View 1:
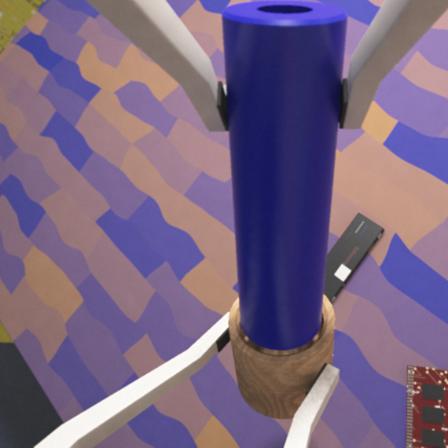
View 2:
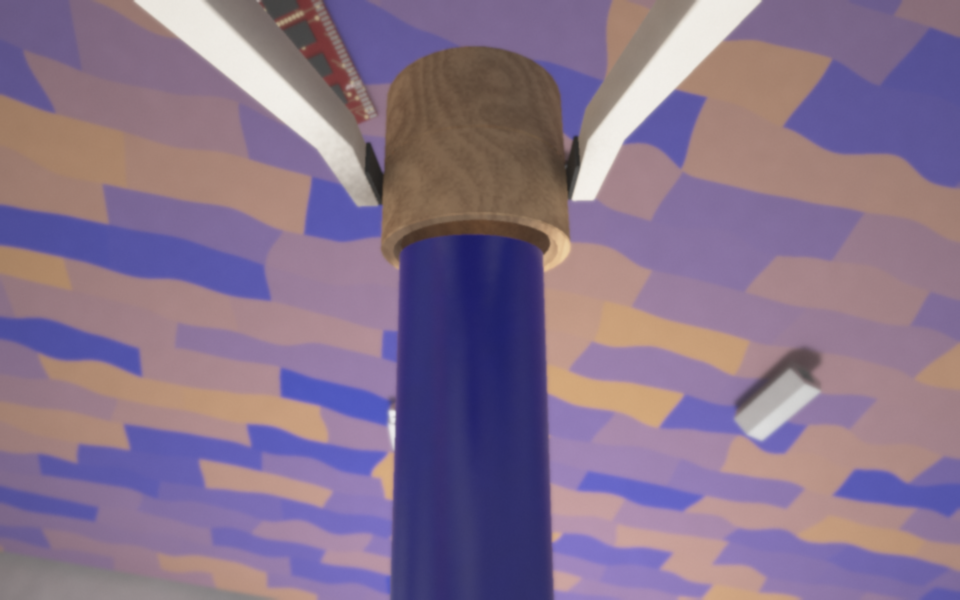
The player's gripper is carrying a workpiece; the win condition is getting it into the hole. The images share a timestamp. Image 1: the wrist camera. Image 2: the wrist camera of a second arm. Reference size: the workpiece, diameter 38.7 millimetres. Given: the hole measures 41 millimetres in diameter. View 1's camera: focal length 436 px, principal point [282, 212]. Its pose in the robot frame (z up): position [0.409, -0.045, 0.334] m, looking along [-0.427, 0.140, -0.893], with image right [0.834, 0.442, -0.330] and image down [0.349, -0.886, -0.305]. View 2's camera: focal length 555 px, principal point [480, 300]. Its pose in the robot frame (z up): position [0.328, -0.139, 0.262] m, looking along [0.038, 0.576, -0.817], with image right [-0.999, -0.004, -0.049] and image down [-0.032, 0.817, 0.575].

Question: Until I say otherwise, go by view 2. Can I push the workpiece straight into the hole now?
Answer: No. Tilt the workpiece's tail end 3.7 deg closer to the camera, pivoting on its tip. Shift the workpiece 1.2 mm right and 2.0 mm farther from the camera. Then slide it straight in.
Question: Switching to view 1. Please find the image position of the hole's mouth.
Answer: [281, 316]
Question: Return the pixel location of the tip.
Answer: [280, 317]
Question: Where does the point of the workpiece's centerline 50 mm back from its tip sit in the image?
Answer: [281, 232]
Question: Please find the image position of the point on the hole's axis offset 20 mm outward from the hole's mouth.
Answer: [279, 287]
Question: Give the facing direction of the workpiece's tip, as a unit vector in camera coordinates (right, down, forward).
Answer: [-0.01, 0.83, 0.55]
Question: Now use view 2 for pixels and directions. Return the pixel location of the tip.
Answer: [471, 258]
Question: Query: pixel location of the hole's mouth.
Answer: [475, 254]
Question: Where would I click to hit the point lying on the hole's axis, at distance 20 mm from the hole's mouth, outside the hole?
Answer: [476, 325]
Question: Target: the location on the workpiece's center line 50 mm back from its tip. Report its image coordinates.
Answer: [472, 450]
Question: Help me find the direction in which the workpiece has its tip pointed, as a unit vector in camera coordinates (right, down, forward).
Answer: [-0.01, -0.97, 0.22]
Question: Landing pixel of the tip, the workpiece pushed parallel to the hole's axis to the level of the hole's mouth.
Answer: [471, 251]
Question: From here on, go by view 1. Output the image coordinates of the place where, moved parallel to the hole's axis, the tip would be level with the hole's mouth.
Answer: [280, 320]
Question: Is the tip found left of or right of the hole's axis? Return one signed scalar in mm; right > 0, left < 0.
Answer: -0.3
